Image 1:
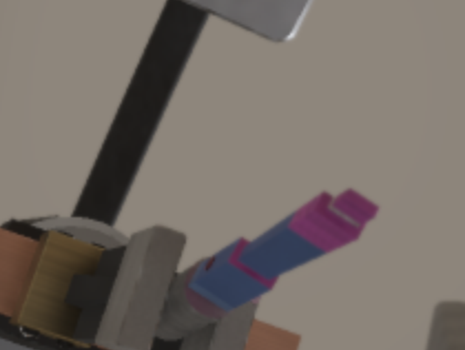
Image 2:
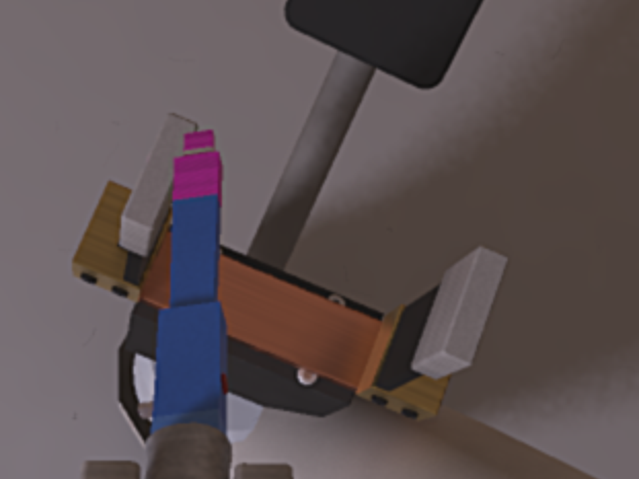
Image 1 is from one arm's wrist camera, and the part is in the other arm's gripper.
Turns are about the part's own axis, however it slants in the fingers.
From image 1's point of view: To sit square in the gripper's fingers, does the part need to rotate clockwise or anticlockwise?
Anticlockwise
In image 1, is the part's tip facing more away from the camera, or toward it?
Toward
